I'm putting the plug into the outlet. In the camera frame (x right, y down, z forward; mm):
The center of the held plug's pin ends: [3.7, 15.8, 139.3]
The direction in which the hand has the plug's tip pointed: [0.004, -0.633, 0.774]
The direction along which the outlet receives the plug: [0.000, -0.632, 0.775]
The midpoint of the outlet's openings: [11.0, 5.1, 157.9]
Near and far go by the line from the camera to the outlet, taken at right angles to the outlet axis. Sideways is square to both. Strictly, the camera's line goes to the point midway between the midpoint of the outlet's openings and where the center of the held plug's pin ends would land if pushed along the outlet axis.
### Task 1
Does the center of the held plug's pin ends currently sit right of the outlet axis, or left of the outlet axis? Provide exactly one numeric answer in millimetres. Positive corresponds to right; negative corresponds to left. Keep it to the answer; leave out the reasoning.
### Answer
-7
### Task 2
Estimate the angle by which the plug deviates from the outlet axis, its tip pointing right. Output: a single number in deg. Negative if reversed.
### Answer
0
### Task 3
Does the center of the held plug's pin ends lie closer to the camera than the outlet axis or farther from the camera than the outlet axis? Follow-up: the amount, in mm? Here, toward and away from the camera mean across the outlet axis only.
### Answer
4 mm closer
